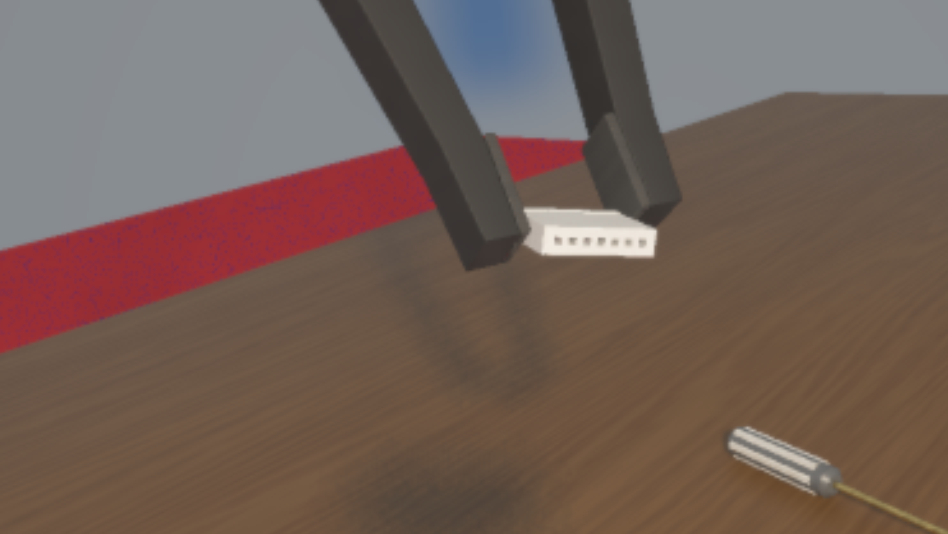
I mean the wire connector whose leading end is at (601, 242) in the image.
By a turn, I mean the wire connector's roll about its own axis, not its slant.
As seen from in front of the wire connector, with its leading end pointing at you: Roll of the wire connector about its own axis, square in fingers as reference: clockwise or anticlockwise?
Clockwise

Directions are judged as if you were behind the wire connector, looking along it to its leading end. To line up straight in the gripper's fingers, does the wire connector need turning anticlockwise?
No

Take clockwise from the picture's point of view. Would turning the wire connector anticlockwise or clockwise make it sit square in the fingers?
Anticlockwise
